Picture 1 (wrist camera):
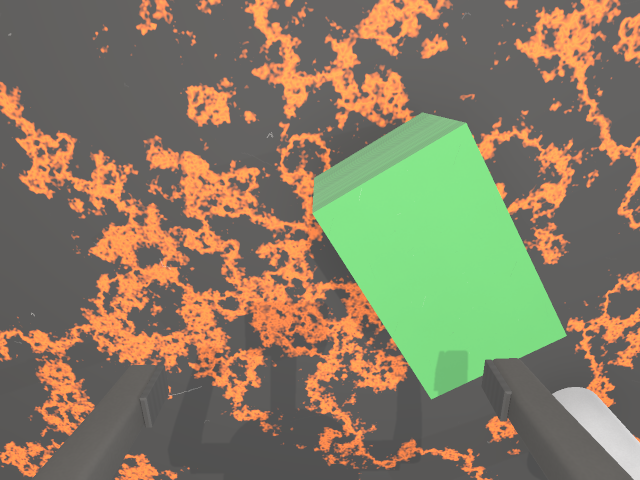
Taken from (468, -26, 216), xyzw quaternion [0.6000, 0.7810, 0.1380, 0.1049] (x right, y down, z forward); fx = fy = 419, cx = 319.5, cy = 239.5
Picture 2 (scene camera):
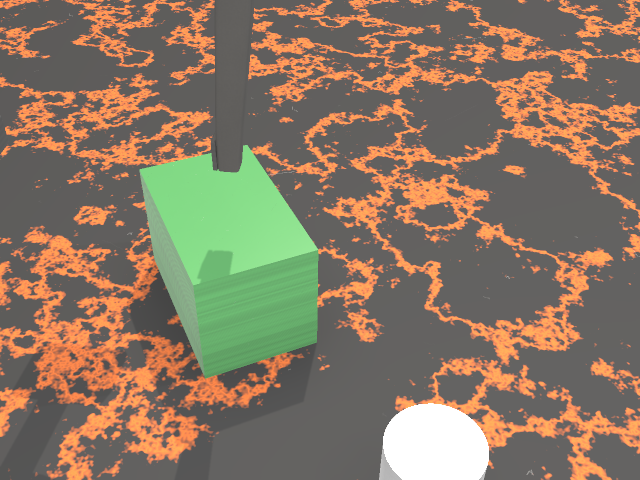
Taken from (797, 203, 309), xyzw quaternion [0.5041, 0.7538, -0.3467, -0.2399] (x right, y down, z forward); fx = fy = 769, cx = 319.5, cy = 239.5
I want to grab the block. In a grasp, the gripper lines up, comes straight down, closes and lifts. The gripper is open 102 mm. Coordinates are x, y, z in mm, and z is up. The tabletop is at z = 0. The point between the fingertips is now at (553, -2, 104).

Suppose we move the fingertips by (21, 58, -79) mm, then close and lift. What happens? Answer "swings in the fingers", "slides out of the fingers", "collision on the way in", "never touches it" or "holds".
slides out of the fingers

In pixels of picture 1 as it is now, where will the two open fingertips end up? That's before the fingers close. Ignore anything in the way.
(321, 335) and (514, 332)

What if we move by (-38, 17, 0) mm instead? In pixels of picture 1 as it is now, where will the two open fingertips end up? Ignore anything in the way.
(243, 289) and (586, 282)

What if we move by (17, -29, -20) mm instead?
(101, 364) and (373, 359)

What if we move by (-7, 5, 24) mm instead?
(158, 419) and (541, 413)

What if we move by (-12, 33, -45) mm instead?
(285, 302) and (526, 298)
